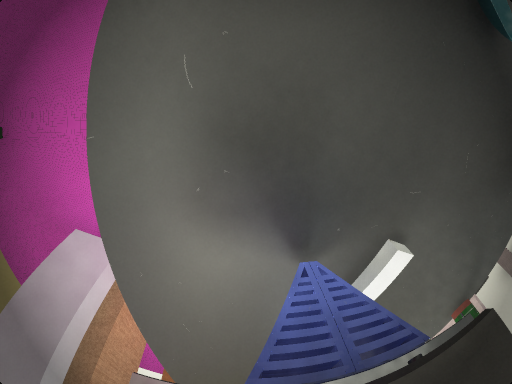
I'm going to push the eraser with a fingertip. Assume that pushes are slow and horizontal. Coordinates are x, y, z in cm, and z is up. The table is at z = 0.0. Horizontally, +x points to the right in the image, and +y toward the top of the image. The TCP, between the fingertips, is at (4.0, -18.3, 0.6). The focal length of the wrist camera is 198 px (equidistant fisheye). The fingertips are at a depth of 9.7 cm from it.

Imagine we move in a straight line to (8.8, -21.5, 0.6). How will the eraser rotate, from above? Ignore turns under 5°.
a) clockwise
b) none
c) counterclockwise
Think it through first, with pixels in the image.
The push goes from (307, 268) to (364, 291).
In the image, it goes mostly right.
The center of mass is at (377, 277).
The push's line passes below the center of mass.
Pushing right, below the center of mass, turns it counterclockwise.
Answer: c

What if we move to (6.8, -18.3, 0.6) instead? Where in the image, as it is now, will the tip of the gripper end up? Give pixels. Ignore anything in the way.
(352, 262)
